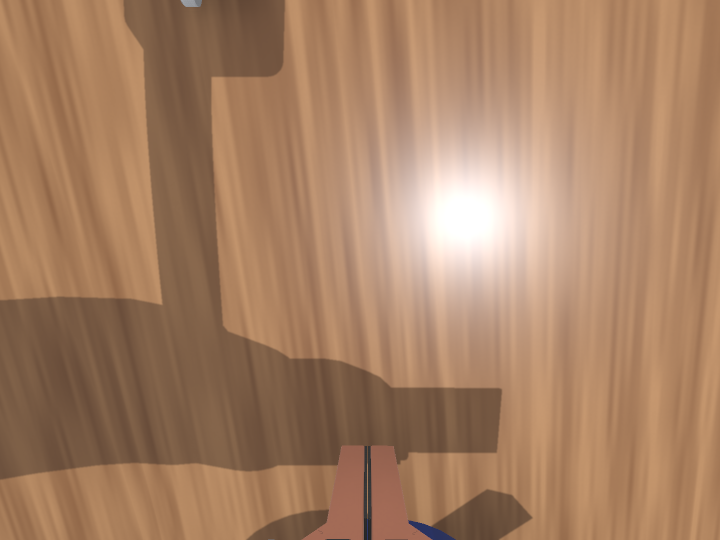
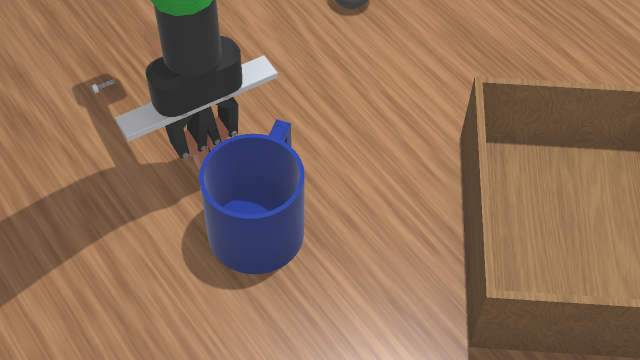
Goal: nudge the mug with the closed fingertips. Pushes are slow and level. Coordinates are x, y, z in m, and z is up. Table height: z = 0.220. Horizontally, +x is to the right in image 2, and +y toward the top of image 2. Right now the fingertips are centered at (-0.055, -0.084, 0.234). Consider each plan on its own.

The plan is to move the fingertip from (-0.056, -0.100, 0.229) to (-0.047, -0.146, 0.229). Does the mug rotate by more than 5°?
Yes

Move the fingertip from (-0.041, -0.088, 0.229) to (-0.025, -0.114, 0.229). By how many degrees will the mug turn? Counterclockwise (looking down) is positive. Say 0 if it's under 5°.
0

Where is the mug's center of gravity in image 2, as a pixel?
(257, 203)

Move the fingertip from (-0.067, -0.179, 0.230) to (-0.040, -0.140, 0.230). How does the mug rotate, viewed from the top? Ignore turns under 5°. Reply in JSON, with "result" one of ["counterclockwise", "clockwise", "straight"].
{"result": "clockwise"}

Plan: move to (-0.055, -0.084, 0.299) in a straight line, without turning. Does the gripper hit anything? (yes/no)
no

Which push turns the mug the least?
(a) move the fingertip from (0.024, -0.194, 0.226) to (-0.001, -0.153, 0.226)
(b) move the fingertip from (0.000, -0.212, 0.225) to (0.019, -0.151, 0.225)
(a)

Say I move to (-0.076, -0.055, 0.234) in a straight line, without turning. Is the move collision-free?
Yes

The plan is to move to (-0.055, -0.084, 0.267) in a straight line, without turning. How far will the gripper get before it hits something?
All the way
